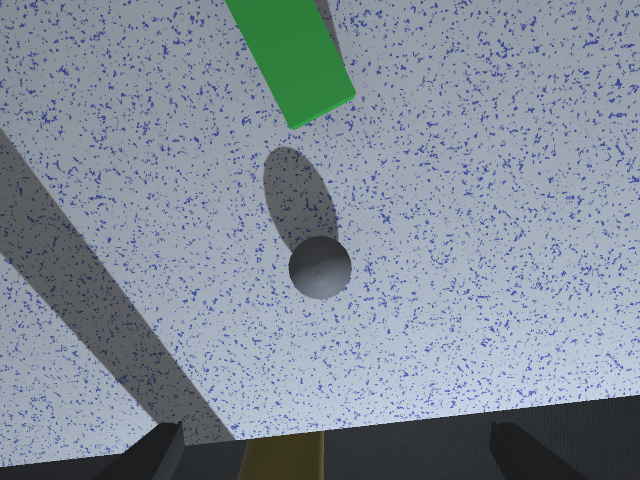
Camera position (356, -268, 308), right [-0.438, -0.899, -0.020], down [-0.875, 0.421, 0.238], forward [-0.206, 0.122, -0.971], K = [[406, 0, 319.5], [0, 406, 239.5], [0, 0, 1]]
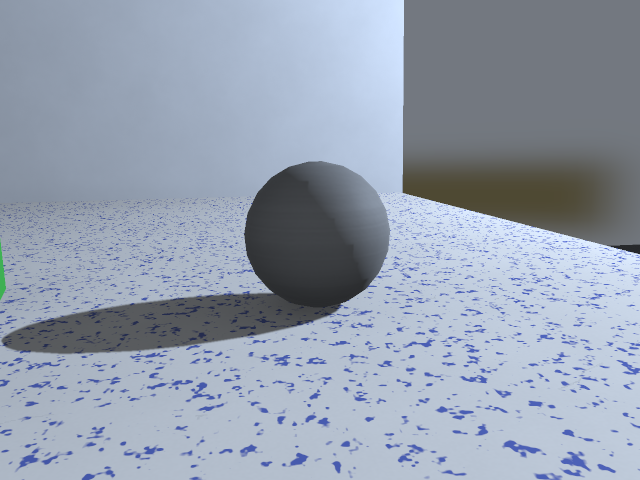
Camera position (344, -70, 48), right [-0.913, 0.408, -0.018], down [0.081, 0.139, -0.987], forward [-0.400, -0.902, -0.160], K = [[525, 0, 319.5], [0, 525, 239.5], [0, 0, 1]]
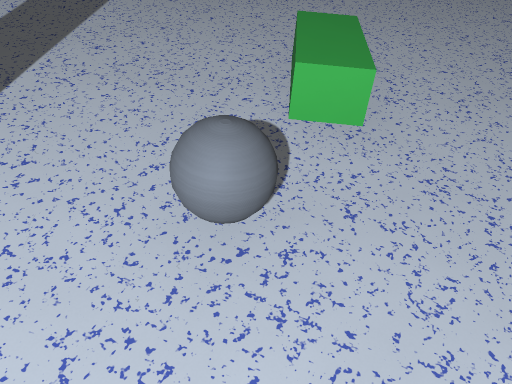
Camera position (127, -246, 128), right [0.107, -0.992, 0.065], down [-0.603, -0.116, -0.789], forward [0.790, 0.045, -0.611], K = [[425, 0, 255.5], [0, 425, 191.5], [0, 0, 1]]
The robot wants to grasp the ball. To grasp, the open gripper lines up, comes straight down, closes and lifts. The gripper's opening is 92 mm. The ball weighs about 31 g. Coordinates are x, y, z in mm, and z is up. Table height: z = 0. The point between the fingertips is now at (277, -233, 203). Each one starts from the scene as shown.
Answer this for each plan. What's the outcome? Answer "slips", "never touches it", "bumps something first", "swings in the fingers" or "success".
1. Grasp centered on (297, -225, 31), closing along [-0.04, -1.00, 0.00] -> slips
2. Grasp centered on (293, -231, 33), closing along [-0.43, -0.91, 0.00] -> slips
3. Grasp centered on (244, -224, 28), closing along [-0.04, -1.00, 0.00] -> never touches it
